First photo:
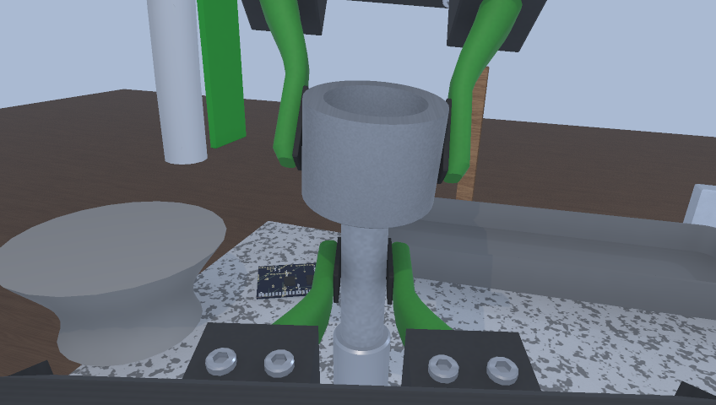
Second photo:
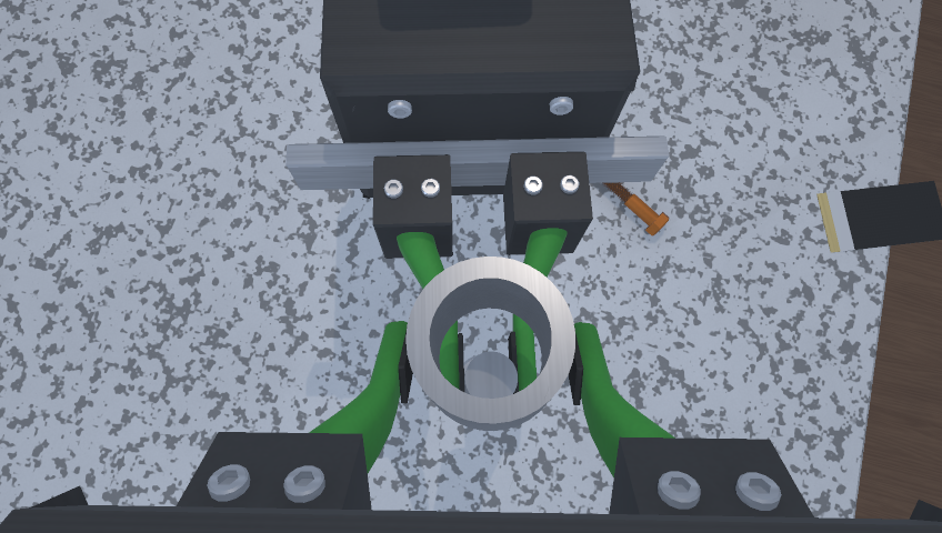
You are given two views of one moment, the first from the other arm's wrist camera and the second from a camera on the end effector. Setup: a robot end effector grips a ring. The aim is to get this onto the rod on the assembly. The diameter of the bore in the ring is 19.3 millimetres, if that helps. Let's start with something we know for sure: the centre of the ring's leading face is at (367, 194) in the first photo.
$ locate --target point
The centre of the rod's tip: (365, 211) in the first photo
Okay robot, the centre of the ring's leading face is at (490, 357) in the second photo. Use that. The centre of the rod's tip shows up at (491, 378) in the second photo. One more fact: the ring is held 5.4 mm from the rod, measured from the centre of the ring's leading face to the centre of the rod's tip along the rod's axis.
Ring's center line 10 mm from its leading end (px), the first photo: (371, 148)
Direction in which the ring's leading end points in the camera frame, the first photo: [-0.07, 0.87, 0.49]
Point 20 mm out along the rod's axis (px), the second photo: (498, 373)
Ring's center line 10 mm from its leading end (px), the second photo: (490, 347)
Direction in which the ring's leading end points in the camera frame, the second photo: [0.03, 0.32, 0.95]
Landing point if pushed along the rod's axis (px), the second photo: (488, 359)
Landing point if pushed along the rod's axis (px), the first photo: (366, 218)
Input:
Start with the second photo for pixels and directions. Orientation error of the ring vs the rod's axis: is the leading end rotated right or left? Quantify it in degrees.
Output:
3 deg right
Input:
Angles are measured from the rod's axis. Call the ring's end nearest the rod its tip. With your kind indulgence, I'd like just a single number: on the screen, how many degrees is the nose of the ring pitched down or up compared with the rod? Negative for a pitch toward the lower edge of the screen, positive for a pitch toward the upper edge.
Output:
-6°
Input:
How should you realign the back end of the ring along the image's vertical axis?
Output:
Tilt it down
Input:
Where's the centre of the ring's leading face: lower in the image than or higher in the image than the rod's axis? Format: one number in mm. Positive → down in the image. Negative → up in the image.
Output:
-3.5
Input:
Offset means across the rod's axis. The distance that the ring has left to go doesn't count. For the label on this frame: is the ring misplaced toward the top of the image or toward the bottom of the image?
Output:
Top
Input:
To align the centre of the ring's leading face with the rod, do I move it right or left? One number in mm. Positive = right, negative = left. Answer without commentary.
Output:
0.5
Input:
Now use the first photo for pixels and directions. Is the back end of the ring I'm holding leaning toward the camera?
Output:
Yes.
